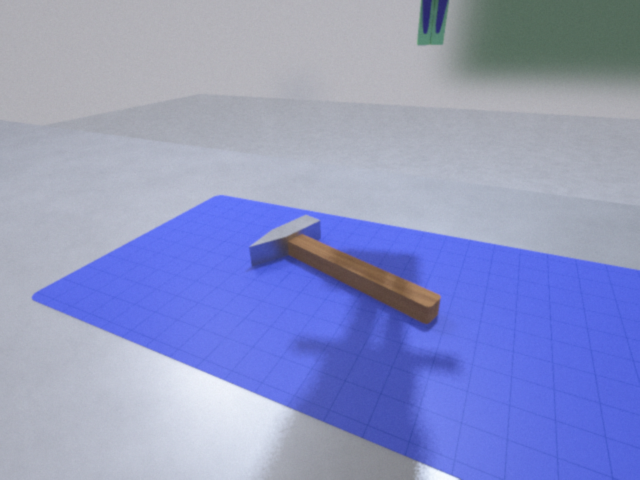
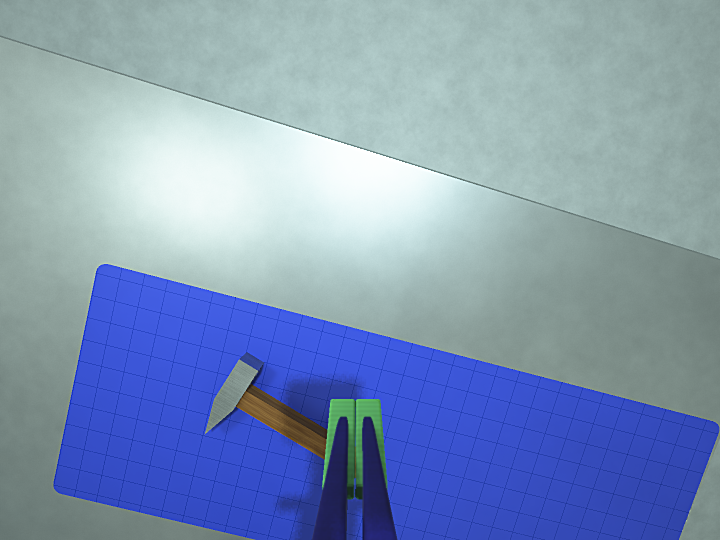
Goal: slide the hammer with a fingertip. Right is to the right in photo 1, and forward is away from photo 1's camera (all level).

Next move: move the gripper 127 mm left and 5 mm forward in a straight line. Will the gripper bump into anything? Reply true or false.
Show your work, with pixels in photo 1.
Path of the gripper's tip: [429, 43] to [283, 47]
Height above the table: 173 mm to 173 mm
Nothing is in the way.
Answer: false
